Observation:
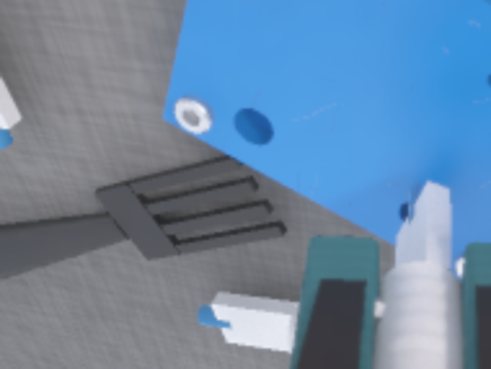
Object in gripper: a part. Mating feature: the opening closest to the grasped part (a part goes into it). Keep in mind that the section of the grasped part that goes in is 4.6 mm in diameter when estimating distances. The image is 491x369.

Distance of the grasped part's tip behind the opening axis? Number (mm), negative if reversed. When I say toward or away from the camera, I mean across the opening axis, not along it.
-6
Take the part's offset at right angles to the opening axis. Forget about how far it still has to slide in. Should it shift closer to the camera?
No
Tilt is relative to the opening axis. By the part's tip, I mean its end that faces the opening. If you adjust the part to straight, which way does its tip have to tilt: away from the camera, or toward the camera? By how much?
Toward the camera, 8 degrees
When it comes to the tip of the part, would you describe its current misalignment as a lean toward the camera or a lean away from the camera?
Away
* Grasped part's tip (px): (423, 194)
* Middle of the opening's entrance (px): (413, 214)
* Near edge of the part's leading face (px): (427, 184)
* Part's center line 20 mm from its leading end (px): (420, 275)
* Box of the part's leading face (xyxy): [409, 183, 437, 205]
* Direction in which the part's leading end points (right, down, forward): [0.03, -0.67, 0.74]
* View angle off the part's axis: 36°
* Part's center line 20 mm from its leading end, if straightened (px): (384, 276)
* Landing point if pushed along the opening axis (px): (424, 192)
